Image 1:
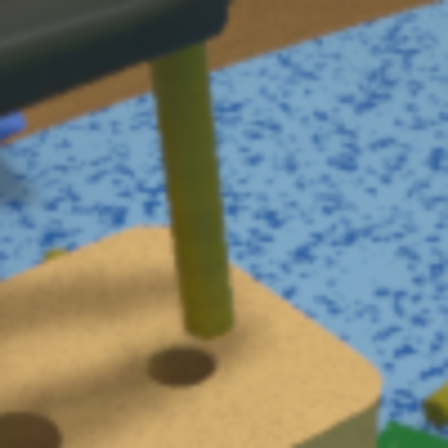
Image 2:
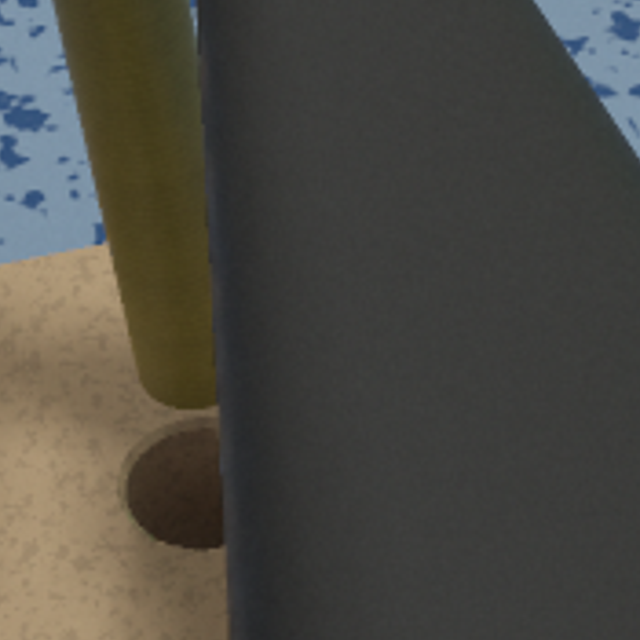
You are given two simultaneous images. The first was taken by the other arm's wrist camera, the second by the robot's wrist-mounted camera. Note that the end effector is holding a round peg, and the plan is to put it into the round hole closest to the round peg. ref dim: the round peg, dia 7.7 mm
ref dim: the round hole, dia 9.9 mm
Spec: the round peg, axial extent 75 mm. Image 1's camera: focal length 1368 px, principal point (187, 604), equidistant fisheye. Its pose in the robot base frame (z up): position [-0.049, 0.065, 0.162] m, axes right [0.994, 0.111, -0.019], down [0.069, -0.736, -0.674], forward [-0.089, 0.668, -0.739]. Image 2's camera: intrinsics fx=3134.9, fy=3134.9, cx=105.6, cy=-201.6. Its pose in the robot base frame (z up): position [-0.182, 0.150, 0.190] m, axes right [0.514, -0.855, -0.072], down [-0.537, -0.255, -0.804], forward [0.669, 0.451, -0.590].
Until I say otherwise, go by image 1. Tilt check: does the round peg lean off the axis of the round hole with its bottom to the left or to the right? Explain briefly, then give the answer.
Bottom at (209, 328)
30 mm back along its center line: (188, 143)
If it were straight, that would be at (207, 147)
The difference has a component of 19.2 px to the left
At about 7.55 px/mm, that's 19.2 / 7.55 = 2.5 mm
Its rear end leans asin(2.5 / 30) = 5° that way, so its bottom points to the right
Final answer: Right
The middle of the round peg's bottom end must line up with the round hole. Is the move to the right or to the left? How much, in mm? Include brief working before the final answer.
Bottom at (209, 328), round hole at (180, 364)
Gap along the axis ≈ 5.1 mm
Pushed straight in, it lands at (209, 356)
Its miss has a component of 29.3 px to the right
Scale that way ≈ 6.8 px/mm
Offset = 29.3 / 6.8 = 4.3 mm
Final answer: Left, 4.3 mm
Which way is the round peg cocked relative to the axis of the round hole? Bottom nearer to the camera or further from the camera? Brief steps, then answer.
If it were straight, the round peg would be seen about 54° from end-on
It's seen about 57° from end-on
Its rear end leans 57 - 54 = 3° further from the camera, so its bottom points nearer to the camera
Final answer: Nearer
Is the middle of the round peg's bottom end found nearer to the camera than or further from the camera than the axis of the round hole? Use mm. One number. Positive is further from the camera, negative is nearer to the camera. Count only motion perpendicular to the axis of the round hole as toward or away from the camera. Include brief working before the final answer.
Image 1: bottom at (209, 328), round hole at (180, 364)
Image 2: bottom at (199, 370), round hole at (203, 482)
Let g be the gap along the axis, d the offset away from image 1's camera, and s the offset to the right in image 1
s ≈ 4.3 mm
In image 1 it looks 5.1 mm out along the axis: 0.79 g + 0.61 d - 0.01 s = 5.1
In image 2 it looks 0.3 mm across the axis (right is positive): -0.9 d + 0.44 s = 0.3
Solving: g = 5.1 mm, d = 1.8 mm
Final answer: 1.8
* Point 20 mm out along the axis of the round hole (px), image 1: (177, 249)
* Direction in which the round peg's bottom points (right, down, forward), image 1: [0.10, 0.71, 0.70]
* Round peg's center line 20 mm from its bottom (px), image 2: (153, 151)
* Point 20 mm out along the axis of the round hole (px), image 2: (185, 253)
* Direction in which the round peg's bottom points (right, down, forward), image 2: [0.15, 0.76, 0.63]
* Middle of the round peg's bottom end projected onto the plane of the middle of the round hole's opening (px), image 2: (203, 426)
